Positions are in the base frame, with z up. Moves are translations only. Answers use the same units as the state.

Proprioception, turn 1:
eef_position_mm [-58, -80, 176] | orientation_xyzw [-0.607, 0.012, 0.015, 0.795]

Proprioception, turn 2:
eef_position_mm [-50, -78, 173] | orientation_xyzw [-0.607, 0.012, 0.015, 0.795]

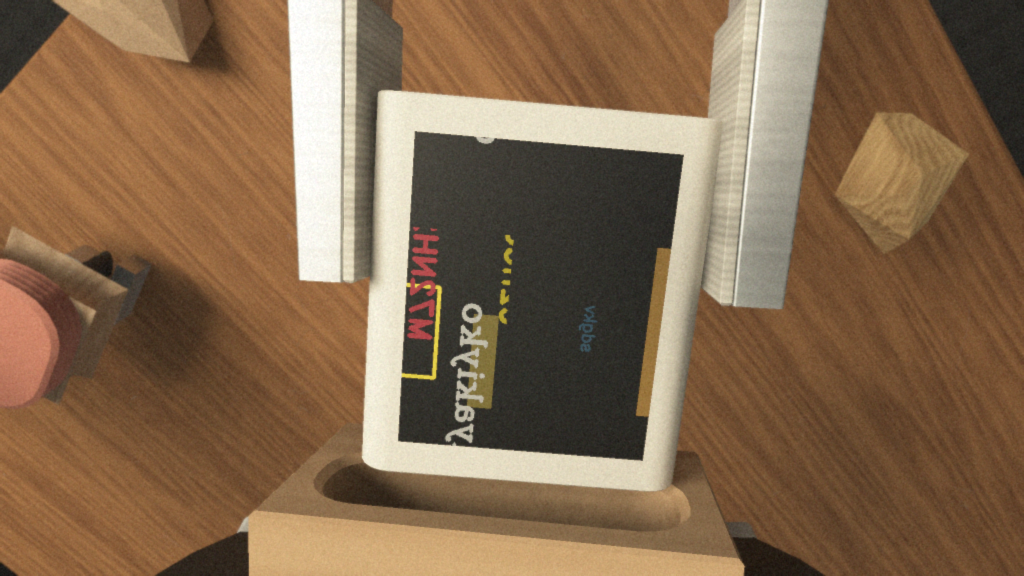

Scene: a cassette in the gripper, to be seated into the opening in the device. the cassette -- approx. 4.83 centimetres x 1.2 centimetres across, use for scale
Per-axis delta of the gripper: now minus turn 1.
[8, 2, -3]
